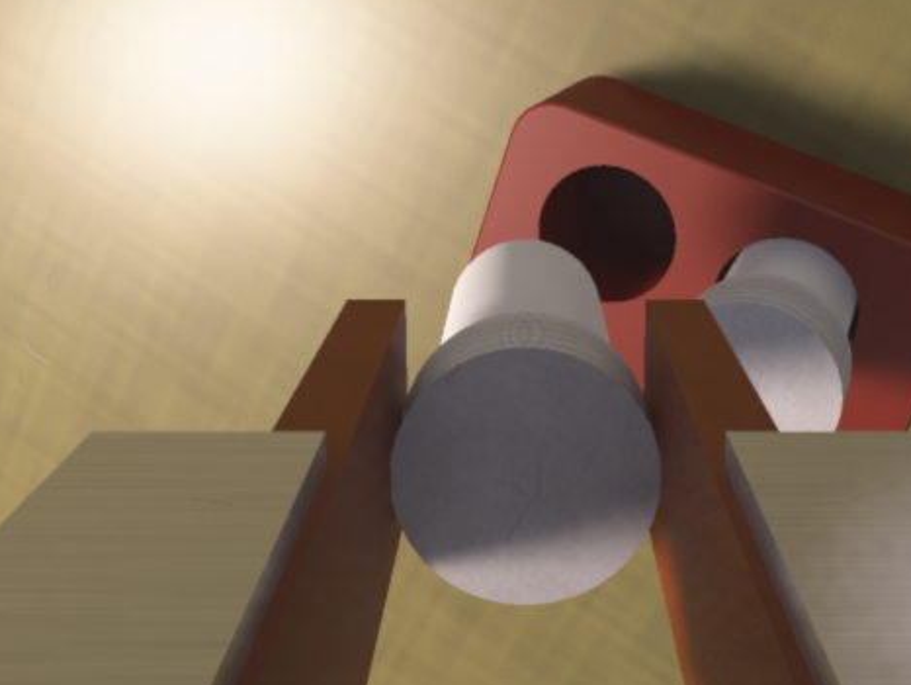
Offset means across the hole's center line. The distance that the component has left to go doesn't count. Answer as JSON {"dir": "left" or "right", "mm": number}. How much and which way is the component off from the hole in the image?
{"dir": "left", "mm": 2.3}
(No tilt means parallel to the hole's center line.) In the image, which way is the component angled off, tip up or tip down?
Tip down
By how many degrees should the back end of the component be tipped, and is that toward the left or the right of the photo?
18°, toward the left.
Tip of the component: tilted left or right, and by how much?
Left by 18°
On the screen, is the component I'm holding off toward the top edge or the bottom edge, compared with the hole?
bottom
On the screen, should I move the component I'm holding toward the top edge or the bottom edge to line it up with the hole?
top
